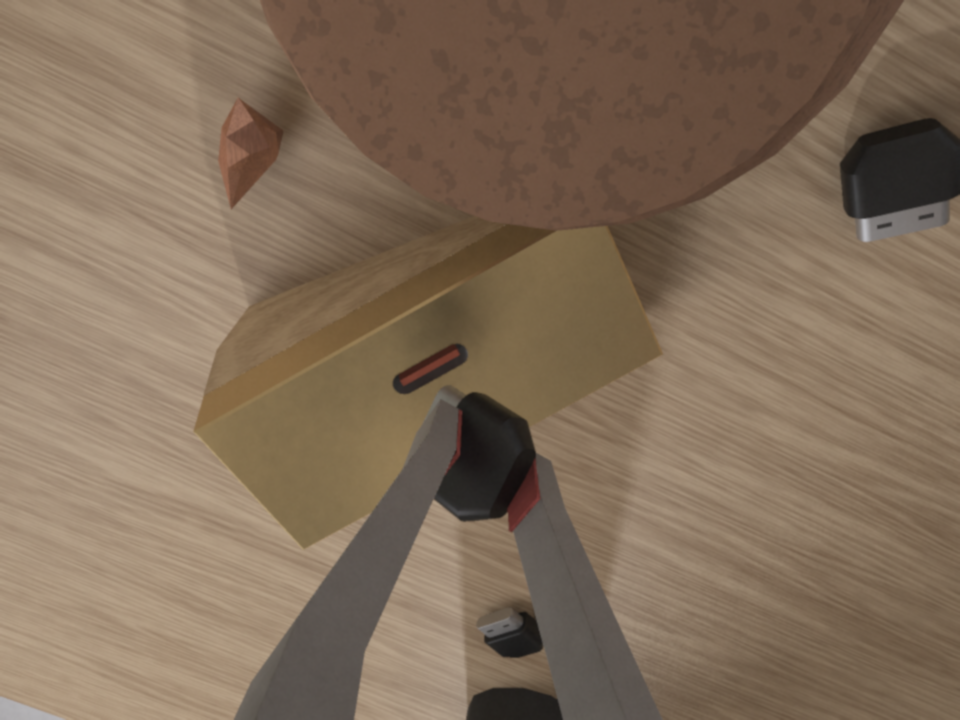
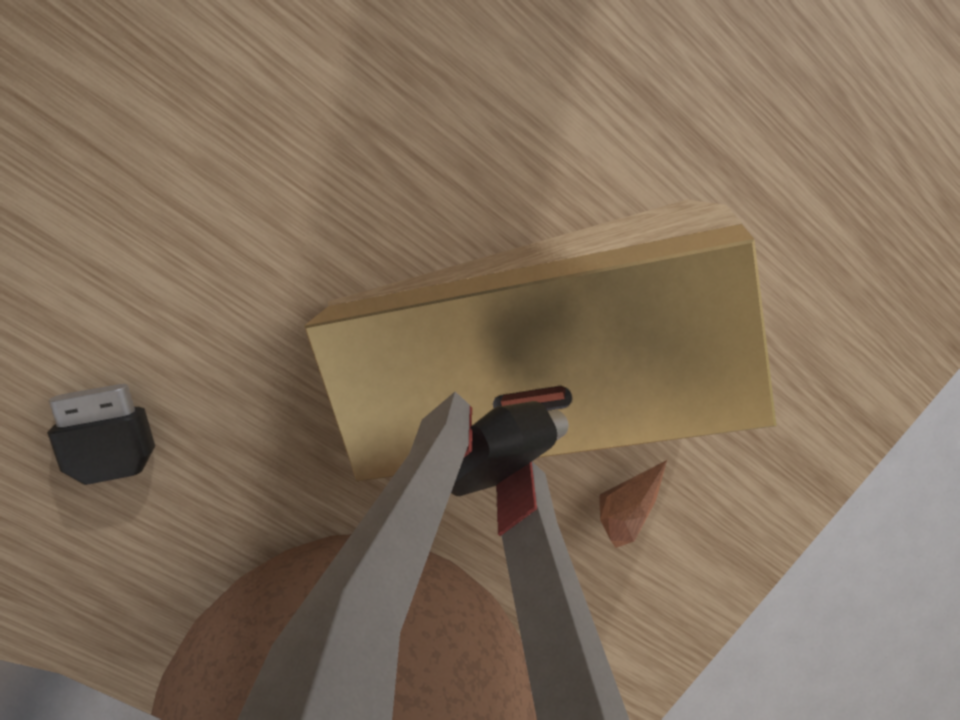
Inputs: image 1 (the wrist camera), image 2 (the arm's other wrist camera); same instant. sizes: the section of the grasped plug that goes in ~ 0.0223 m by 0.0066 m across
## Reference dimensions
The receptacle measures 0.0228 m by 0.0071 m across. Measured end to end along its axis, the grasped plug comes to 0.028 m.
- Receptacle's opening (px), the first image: [430, 369]
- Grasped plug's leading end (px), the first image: [430, 425]
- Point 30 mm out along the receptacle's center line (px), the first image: [445, 428]
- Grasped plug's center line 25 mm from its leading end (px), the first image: [503, 477]
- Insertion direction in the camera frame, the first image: [-0.19, -0.46, 0.87]
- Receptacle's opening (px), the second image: [532, 401]
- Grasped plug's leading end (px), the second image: [535, 439]
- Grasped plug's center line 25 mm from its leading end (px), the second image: [468, 454]
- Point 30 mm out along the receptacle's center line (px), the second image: [518, 452]
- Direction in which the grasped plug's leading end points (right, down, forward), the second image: [0.65, -0.05, 0.76]
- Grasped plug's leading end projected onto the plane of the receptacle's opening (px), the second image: [544, 398]
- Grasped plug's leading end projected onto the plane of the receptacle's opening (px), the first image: [419, 376]
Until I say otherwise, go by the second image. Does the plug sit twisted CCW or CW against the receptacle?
It sits twisted 29.3° CCW.
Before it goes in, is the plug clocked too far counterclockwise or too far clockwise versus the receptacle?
counterclockwise
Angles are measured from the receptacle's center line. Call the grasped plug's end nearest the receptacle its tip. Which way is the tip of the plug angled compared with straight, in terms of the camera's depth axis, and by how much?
Away from the camera, 9.0°
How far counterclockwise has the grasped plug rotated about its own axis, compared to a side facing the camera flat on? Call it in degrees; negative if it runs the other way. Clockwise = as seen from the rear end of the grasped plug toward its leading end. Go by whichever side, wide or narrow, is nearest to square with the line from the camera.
18.3
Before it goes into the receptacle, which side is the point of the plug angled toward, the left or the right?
It's angled toward the right.
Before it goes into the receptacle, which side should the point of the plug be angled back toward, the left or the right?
It should be angled back toward the left.
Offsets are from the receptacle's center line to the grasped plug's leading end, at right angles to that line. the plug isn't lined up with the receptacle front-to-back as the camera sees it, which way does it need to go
back, away from the camera
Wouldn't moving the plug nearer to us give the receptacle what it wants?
No
